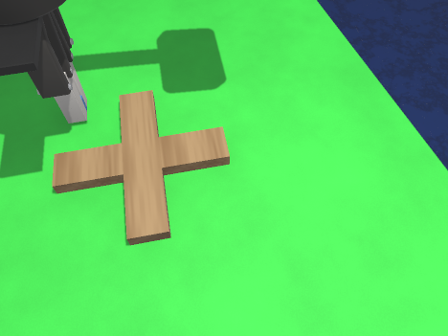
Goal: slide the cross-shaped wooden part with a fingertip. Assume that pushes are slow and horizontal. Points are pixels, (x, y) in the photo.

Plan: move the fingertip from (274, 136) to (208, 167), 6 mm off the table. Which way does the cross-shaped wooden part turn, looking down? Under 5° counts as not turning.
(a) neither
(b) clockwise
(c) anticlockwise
b
